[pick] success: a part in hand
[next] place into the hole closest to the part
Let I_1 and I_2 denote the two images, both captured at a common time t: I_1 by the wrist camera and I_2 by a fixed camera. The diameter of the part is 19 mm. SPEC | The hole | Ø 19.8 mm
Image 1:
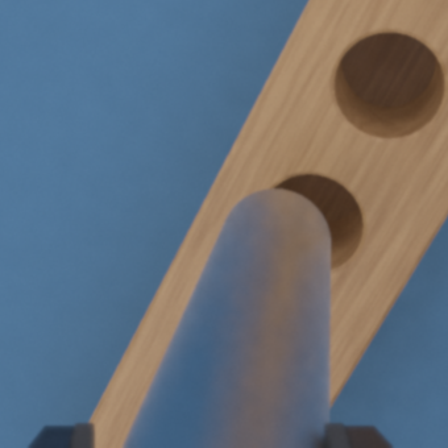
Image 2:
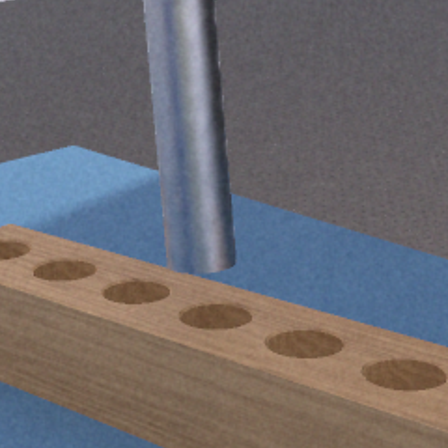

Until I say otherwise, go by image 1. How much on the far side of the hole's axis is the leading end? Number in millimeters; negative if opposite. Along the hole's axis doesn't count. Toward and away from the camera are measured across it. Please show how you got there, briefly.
Image 1: leading end at (275, 242), hole at (310, 225)
Image 2: leading end at (201, 263), hole at (216, 315)
Let g be the gap along the axis, d the offset away from image 1's camera, and s the offset to the right in image 1
s ≈ -5.1 mm
In image 1 it looks 4.4 mm out along the axis: 0.33 g + 0.94 d + 0.04 s = 4.4
In image 2 it looks 14.0 mm out along the axis: 0.93 g - 0.18 d + 0.32 s = 14.0
Solving: g = 16.6 mm, d = -0.9 mm
So: -0.9
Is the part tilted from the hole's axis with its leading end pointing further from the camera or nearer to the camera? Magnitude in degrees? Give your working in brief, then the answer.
Leading end at (275, 242)
50 mm back along its center line: (249, 361)
If it were straight, that would be at (226, 382)
The difference has a component of 26.1 px nearer to the camera
At about 7.61 px/mm, that's 26.1 / 7.61 = 3.4 mm
Its rear end leans asin(3.4 / 50) = 4° that way, so its leading end points further from the camera
So: further, 4°
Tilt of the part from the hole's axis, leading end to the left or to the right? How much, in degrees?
left, 2°
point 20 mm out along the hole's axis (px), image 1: (301, 262)
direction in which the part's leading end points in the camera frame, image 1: [0.16, -0.12, 0.98]
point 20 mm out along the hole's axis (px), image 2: (213, 247)
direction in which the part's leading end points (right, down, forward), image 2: [0.10, 0.99, 0.13]
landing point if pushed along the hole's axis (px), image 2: (204, 320)
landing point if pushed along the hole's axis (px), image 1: (285, 212)
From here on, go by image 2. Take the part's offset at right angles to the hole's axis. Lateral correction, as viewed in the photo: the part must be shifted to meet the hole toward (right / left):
Right
